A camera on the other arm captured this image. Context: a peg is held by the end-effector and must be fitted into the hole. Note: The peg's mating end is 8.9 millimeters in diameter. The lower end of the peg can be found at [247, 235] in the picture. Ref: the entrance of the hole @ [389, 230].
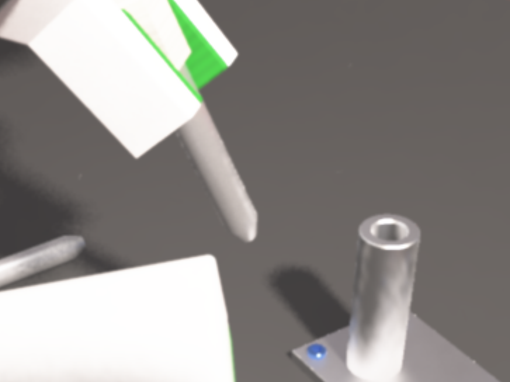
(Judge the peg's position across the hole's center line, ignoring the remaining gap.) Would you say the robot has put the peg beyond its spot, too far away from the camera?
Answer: No
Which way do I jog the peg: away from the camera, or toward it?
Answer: away
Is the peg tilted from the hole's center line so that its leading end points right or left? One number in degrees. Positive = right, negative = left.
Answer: 19.5
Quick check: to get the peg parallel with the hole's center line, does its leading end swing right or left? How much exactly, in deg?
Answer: left, 19.5 degrees
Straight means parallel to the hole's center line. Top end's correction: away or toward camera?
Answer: away
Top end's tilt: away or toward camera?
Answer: toward
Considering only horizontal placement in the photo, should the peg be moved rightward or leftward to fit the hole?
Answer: It should be moved rightward.
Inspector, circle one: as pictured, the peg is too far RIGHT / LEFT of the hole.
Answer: Left
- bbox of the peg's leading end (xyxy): [239, 229, 256, 242]
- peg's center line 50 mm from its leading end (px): [171, 82]
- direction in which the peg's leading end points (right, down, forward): [0.40, 0.61, 0.68]
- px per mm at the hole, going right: 3.7
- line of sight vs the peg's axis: 50.4 degrees
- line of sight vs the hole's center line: 56.1 degrees
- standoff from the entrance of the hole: 10.7 mm
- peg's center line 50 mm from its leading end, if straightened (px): [249, 52]
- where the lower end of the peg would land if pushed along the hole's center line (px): [247, 268]
